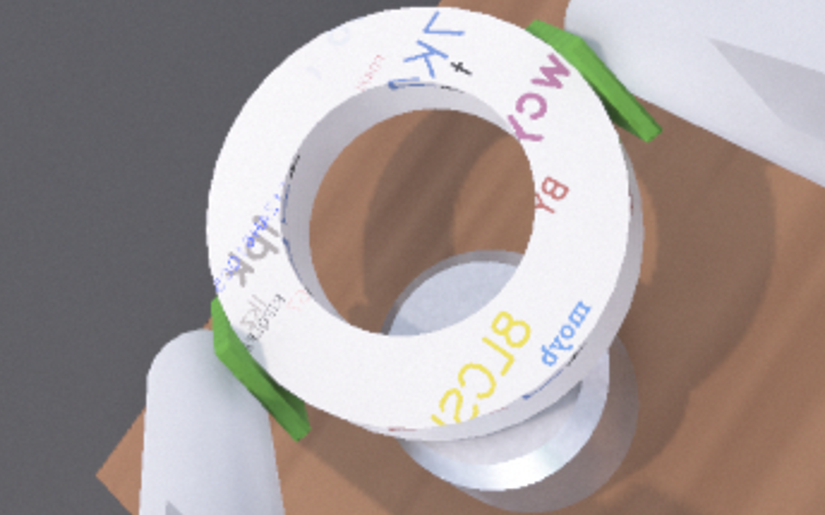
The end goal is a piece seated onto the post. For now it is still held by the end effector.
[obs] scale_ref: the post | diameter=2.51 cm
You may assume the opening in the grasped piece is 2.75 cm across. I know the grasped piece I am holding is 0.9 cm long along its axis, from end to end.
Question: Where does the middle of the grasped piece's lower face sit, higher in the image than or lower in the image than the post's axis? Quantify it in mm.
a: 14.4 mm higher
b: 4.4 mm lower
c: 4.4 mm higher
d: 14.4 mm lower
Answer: a
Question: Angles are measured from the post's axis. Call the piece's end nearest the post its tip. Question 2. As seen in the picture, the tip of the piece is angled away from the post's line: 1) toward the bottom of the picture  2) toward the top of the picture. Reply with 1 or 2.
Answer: 2
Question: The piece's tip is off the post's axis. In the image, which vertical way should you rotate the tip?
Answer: Down
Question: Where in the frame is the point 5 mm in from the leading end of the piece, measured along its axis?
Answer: x=412, y=213
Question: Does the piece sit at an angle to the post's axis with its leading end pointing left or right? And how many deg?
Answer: Left, 3°
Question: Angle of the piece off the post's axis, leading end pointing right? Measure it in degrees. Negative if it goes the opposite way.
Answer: -3
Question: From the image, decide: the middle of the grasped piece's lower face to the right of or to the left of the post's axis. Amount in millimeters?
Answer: Left, 2.9 mm
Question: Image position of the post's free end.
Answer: x=480, y=359
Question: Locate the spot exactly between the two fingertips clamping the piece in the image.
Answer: x=408, y=203
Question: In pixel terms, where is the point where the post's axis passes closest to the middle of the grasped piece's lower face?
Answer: x=471, y=351
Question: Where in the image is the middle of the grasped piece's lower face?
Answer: x=426, y=226
